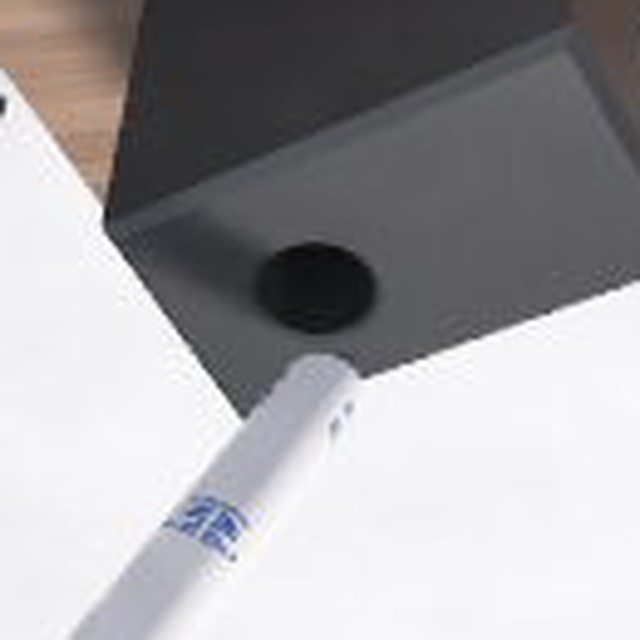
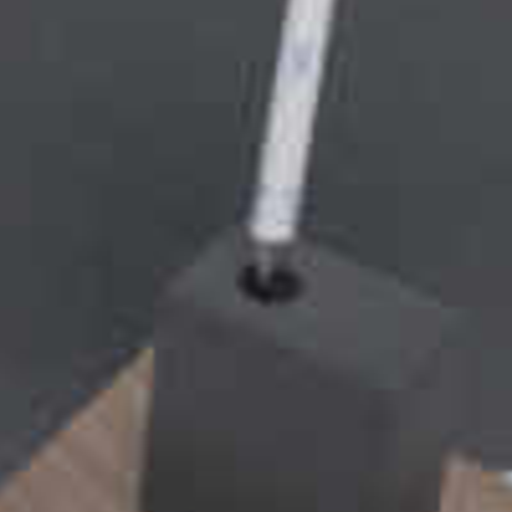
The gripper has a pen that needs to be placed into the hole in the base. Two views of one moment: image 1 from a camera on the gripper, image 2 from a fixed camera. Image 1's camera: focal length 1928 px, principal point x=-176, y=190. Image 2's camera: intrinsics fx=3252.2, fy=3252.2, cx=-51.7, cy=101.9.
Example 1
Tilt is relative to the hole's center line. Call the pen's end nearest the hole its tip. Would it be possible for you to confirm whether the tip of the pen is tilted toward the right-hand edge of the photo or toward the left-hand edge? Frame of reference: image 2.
It is tilted toward the left-hand edge.

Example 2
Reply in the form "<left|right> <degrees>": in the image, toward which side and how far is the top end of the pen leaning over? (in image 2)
right 2.0

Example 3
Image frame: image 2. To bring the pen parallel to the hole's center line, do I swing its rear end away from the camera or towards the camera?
towards

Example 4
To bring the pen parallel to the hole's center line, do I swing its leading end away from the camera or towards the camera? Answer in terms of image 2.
away

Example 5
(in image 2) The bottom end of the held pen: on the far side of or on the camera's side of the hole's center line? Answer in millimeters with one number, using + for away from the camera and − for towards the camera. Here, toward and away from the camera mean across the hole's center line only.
-5.6

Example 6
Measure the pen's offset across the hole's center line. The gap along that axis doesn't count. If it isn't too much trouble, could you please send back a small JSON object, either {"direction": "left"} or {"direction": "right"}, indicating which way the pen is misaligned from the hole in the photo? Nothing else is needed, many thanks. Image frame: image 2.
{"direction": "left"}

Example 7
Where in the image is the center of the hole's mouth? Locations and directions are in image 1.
x=315, y=294

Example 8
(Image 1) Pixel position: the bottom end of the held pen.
x=353, y=353

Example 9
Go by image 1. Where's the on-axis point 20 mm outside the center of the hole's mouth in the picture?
x=310, y=426

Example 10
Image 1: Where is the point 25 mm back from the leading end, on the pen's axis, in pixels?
x=270, y=461

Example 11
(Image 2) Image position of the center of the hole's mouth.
x=270, y=281

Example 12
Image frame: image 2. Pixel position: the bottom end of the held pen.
x=263, y=283

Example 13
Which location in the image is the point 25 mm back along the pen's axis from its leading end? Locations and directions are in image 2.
x=285, y=152

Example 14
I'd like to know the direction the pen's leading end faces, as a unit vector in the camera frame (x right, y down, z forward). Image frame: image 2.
[-0.14, 0.96, 0.25]

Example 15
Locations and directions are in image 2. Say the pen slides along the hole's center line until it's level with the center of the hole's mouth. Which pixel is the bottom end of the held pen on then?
x=260, y=299

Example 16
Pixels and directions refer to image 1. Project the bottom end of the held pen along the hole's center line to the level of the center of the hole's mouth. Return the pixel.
x=353, y=329
